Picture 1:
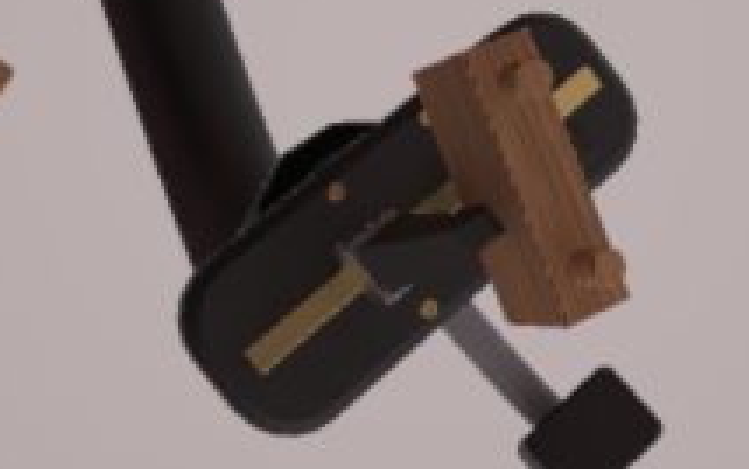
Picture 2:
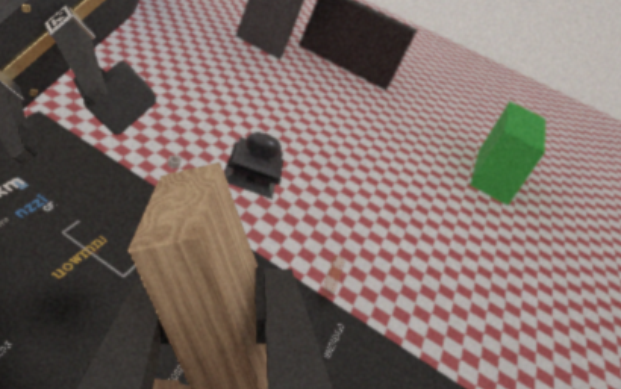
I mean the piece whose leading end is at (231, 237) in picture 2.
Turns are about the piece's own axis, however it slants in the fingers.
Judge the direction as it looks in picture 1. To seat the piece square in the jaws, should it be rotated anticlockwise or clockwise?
Anticlockwise
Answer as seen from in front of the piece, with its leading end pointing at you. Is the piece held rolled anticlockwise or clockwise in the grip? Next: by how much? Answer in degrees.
Clockwise, 17°
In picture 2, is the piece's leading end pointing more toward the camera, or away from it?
Away
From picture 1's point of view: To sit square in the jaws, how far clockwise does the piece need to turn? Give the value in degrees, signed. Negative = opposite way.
-17
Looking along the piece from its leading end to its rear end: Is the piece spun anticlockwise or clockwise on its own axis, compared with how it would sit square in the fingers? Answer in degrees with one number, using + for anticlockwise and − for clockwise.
-17
